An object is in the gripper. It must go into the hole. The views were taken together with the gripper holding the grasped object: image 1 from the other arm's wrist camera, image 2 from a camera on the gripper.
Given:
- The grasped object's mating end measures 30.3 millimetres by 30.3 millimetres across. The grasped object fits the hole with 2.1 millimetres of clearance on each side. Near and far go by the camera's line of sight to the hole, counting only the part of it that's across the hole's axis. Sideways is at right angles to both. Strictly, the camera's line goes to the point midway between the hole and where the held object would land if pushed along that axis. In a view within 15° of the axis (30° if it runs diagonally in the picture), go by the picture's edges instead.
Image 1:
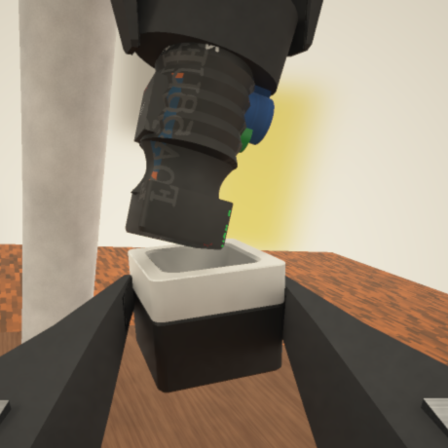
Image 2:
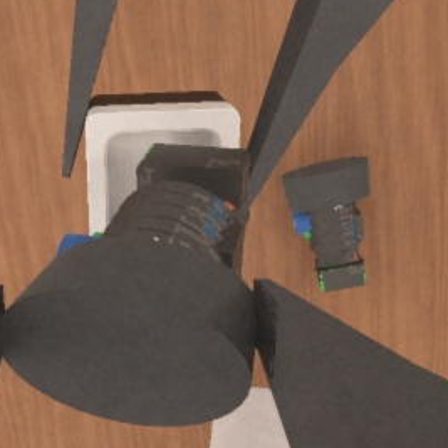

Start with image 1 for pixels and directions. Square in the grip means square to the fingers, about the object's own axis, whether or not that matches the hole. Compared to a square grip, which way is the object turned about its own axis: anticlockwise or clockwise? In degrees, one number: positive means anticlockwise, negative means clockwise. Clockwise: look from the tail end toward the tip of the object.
1.7

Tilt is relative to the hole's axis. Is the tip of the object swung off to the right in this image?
No.

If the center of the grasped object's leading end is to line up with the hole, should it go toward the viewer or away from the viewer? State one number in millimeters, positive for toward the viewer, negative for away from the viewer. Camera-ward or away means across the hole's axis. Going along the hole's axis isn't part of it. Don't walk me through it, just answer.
-4

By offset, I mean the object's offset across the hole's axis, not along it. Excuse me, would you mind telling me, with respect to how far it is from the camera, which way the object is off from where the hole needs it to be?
Too near the camera

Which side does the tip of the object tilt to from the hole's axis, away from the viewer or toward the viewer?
Toward

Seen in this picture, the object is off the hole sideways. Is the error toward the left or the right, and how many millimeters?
Toward the left, 10 mm

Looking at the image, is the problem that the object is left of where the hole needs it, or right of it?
It's left of it.
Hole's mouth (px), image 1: (199, 255)
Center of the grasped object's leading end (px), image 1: (171, 240)
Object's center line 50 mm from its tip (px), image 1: (200, 100)
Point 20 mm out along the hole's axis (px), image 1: (197, 201)
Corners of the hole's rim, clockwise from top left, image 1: (145, 251), (225, 242), (263, 260), (166, 273)
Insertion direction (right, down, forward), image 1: [0.05, 0.94, 0.33]
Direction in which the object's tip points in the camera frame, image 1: [-0.21, 0.98, 0.06]
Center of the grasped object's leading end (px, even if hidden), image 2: (198, 190)
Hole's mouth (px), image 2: (162, 187)
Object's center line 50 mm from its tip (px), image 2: (157, 275)
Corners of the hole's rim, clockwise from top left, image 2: (106, 134), (218, 130), (214, 237), (109, 240)
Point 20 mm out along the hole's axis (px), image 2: (166, 205)
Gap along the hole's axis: 7 mm
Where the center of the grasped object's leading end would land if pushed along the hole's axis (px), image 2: (196, 184)
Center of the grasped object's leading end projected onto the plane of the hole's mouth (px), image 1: (172, 259)

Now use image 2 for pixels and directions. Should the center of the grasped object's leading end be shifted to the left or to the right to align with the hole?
Left

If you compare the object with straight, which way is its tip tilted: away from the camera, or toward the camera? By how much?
Toward the camera, 3.6 degrees

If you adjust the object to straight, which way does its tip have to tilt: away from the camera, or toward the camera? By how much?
Away from the camera, 3.6 degrees
